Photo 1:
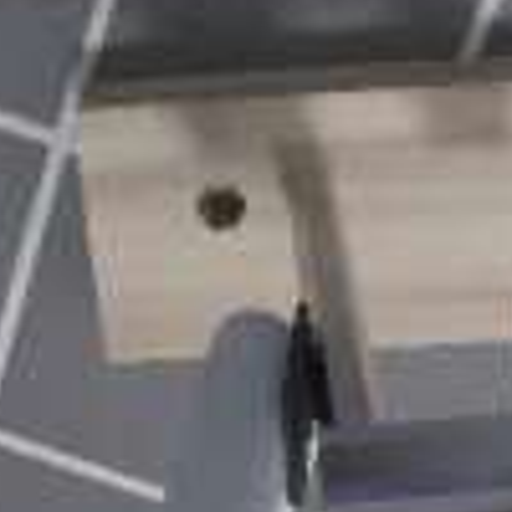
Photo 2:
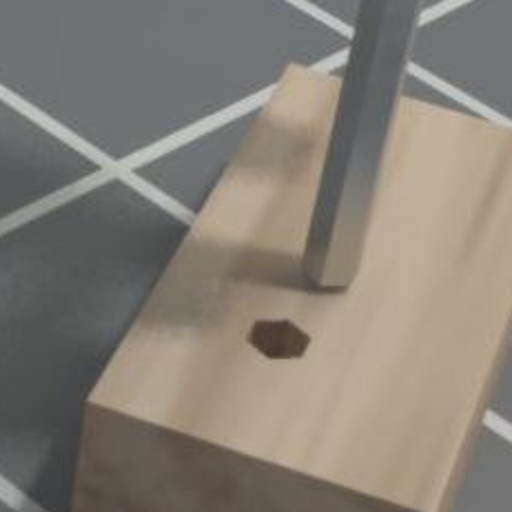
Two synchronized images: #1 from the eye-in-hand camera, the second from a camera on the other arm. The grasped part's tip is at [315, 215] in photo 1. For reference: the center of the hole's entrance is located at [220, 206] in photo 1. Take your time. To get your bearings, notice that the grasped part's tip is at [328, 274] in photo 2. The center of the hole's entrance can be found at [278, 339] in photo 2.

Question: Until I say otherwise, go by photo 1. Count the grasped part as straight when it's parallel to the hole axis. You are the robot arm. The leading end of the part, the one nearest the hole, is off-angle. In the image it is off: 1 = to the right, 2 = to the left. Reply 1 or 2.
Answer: 2
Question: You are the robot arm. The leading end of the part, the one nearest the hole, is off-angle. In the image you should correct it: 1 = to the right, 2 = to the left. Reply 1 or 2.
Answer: 1
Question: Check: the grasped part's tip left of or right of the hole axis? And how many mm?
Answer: Right, 11.2 mm
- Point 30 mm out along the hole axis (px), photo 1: [183, 301]
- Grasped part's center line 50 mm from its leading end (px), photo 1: [347, 401]
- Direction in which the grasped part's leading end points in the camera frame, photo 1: [-0.12, -0.34, 0.93]
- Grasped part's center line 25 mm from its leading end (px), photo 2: [381, 47]
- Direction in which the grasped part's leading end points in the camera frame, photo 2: [-0.18, 0.90, 0.41]
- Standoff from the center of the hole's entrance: 0.4 mm
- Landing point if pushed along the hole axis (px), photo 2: [327, 278]
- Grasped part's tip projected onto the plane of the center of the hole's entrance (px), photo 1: [316, 214]
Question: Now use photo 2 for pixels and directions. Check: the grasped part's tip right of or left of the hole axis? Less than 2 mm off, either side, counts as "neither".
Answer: Right
